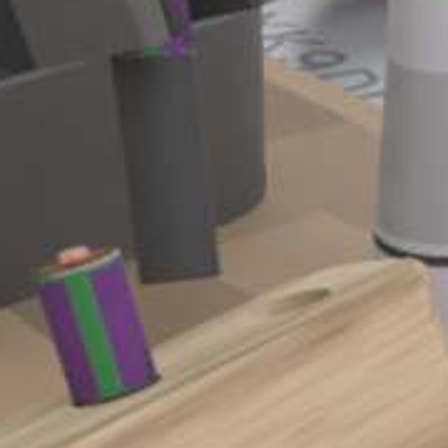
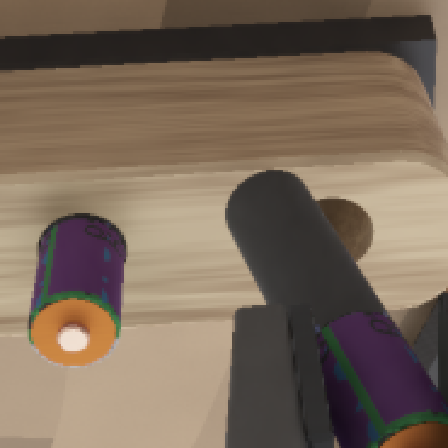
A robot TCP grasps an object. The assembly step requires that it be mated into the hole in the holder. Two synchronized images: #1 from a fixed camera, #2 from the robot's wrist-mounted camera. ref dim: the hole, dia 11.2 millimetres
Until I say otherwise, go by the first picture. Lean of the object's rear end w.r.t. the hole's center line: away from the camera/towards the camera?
away
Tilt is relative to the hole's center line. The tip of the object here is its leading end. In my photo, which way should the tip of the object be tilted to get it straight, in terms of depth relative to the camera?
Away from the camera
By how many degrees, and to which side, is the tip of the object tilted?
10° to the left
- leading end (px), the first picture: (180, 281)
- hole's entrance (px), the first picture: (288, 303)
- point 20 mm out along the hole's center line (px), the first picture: (244, 153)
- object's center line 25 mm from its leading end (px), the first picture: (155, 84)
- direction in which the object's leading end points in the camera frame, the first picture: [0.12, 0.99, 0.05]
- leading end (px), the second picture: (266, 206)
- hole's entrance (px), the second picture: (329, 235)
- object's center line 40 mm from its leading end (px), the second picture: (398, 435)
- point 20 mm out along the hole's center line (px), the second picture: (351, 335)
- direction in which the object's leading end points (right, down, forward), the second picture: [-0.31, -0.41, 0.86]
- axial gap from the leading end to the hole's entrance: 6.6 mm
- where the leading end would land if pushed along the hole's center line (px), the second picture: (262, 177)
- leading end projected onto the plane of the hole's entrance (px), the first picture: (195, 329)
